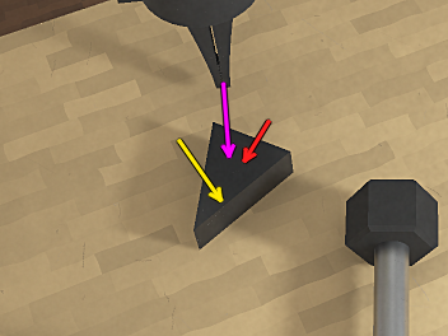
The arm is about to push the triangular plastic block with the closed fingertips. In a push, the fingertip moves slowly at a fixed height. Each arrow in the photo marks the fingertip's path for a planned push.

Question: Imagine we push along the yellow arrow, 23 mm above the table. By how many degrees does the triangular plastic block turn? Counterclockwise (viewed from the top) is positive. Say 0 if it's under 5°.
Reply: 25
